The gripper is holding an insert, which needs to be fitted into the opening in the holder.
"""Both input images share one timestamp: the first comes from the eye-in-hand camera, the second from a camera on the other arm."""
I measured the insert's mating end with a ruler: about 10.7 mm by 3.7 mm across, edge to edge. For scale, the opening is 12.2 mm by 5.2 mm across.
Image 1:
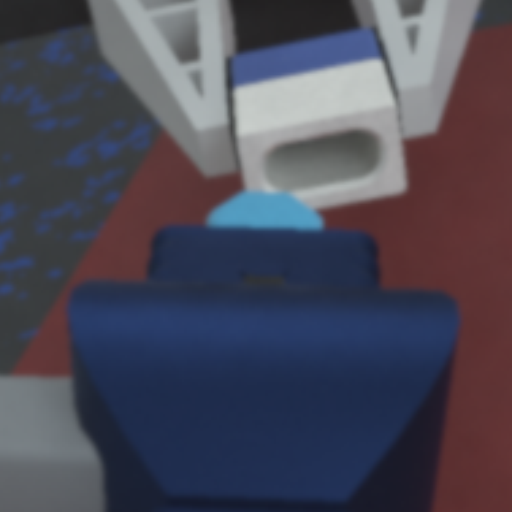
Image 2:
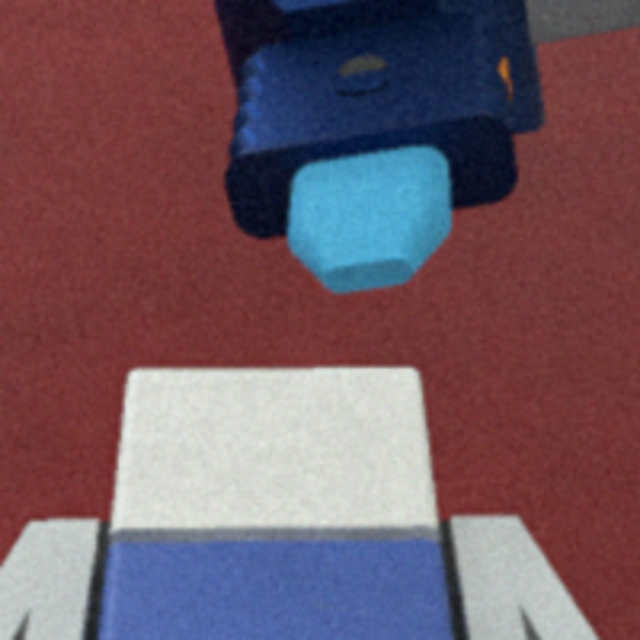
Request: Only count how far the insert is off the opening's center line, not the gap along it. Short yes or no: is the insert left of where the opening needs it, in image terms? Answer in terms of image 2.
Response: No
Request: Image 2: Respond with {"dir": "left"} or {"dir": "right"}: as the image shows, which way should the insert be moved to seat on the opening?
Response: {"dir": "left"}
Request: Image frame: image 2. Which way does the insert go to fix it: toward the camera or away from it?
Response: Away from the camera, 3 mm.
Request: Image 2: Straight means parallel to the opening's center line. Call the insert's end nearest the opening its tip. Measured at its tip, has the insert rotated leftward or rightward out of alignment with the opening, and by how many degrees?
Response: Leftward, 3°
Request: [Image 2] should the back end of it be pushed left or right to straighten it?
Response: left
